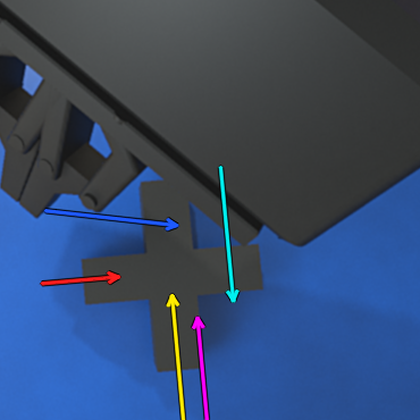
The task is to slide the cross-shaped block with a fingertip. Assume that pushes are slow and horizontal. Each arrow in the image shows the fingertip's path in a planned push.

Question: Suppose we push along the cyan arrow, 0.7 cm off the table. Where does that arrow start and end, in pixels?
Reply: From [220, 167] to [233, 300]

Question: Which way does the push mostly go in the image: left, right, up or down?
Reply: down

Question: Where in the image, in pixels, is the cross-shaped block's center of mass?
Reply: [169, 273]

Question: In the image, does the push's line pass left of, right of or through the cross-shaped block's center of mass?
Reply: Right of it

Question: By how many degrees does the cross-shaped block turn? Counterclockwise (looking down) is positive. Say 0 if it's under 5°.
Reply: -36
